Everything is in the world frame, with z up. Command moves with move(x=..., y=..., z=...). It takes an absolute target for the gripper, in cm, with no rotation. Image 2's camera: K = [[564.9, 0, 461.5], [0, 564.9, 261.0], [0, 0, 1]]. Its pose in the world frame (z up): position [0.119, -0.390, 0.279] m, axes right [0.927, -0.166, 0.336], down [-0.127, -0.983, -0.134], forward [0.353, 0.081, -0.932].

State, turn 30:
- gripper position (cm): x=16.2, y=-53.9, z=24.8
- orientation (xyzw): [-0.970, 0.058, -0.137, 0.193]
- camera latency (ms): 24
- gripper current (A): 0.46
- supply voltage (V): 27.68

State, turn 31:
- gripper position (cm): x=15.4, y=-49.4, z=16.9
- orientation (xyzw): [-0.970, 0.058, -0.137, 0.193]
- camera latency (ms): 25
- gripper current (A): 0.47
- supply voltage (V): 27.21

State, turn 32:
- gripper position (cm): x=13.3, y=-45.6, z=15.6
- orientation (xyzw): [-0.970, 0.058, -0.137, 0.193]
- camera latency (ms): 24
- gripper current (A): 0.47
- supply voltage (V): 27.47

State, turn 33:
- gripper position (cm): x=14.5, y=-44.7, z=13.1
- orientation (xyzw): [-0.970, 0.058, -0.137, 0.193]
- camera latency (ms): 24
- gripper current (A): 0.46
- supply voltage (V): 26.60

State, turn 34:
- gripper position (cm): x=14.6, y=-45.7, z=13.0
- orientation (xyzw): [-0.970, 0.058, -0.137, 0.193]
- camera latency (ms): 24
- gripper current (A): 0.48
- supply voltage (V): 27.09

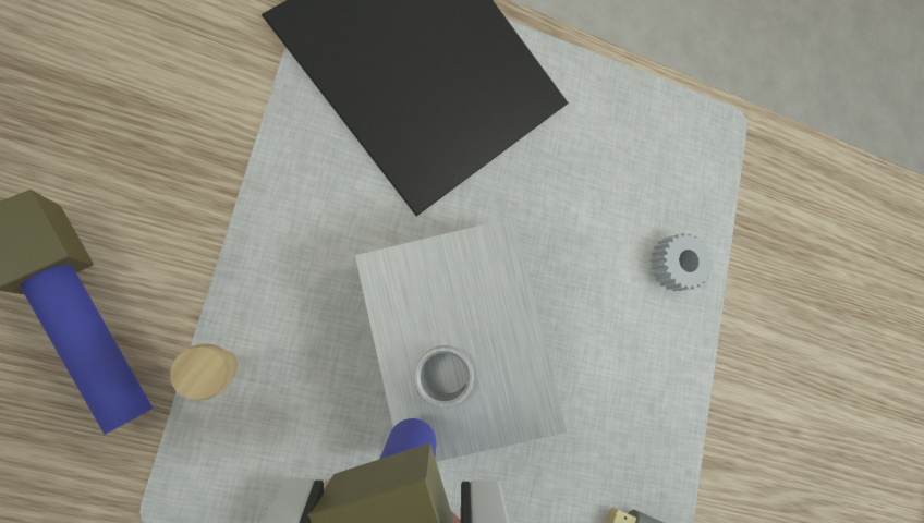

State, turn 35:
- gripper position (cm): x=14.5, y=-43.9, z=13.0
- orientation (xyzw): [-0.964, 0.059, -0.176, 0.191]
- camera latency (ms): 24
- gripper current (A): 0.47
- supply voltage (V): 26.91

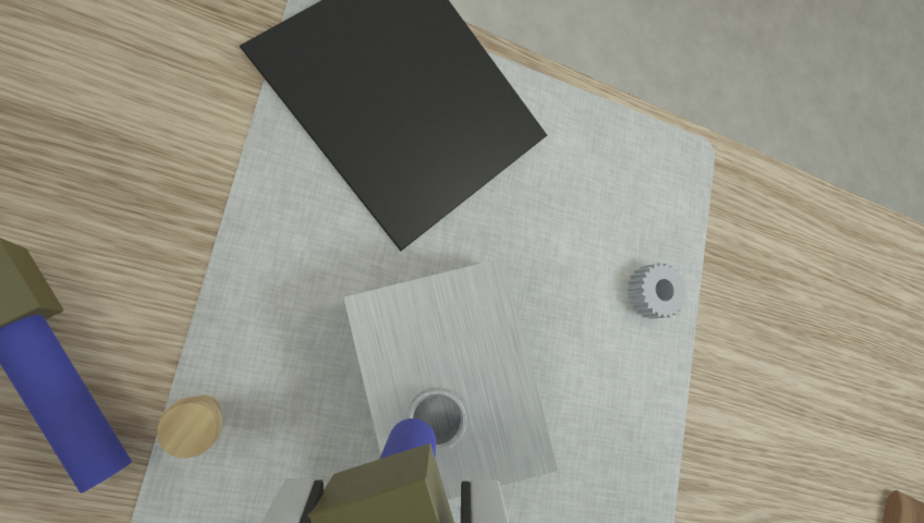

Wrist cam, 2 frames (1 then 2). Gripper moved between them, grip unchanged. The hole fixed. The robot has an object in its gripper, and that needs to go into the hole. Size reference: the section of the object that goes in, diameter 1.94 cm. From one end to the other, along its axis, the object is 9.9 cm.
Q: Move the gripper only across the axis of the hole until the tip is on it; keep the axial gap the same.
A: move(x=15.5, y=-43.4, z=13.4)

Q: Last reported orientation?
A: [-0.964, 0.059, -0.176, 0.191]

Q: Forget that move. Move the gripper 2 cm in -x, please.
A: move(x=12.5, y=-43.9, z=13.0)

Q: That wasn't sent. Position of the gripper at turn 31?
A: x=15.4, y=-49.4, z=16.9
